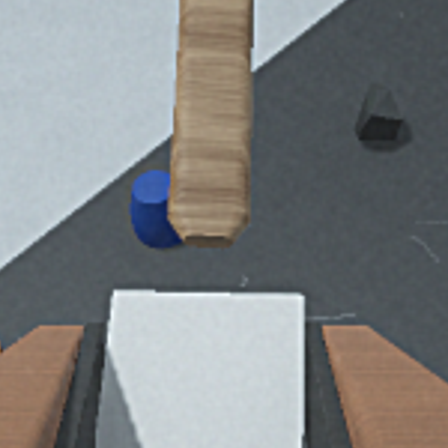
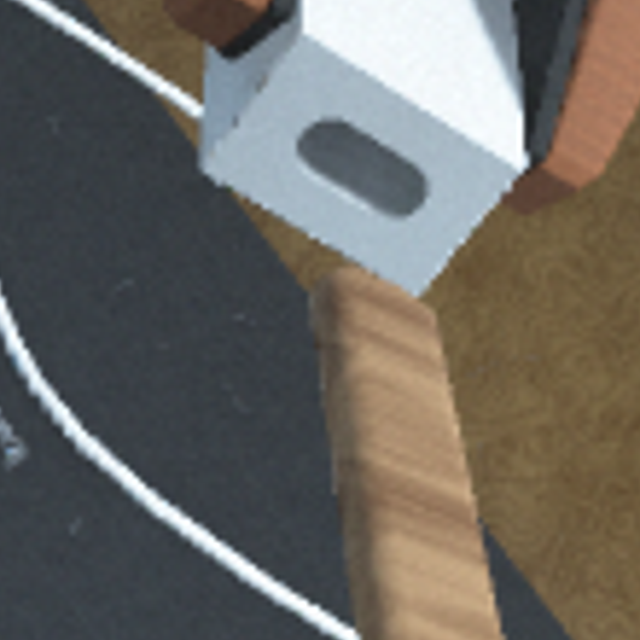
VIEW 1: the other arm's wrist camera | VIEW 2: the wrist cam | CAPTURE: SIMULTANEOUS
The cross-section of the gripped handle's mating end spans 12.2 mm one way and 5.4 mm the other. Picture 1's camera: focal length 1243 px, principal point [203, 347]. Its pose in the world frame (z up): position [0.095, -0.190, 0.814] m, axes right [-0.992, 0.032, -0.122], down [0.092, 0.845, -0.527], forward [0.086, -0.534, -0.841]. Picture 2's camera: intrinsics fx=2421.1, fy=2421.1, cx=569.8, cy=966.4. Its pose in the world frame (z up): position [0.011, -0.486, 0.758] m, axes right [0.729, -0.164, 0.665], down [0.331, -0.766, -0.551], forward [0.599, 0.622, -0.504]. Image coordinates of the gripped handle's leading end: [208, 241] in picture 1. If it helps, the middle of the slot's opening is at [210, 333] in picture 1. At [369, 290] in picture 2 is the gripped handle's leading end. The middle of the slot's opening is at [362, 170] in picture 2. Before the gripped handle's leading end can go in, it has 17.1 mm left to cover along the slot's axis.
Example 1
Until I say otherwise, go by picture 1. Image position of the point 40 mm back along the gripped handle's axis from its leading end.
[215, 34]

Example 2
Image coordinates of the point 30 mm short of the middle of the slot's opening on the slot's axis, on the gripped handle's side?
[220, 175]

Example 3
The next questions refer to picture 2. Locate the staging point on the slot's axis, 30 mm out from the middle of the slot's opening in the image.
[361, 370]

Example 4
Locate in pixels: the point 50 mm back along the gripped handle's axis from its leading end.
[428, 629]

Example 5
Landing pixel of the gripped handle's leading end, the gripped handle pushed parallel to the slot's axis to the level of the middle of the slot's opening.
[369, 180]

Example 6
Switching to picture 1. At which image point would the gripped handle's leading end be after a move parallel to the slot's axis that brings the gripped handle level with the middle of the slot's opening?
[201, 335]

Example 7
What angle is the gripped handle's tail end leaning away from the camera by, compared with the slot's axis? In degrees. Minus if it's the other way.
-8

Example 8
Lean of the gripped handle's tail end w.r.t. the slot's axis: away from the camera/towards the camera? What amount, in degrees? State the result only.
towards, 8°

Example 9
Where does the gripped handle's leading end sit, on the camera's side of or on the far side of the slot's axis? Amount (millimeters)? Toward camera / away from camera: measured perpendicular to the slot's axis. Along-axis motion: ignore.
far side, 0.6 mm

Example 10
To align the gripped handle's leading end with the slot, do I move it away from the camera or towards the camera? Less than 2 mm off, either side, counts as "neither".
neither

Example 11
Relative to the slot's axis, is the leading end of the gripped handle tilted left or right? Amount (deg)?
right, 2°

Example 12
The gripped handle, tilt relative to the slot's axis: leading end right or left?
right

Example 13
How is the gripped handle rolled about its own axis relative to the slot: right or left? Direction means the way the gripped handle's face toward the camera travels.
right

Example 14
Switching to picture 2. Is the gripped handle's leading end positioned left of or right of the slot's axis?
right

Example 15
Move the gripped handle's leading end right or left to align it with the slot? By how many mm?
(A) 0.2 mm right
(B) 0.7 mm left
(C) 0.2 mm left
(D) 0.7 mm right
B

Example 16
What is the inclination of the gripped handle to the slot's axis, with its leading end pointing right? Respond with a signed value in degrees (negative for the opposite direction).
-5

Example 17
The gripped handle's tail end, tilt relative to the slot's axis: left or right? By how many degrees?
right, 5°
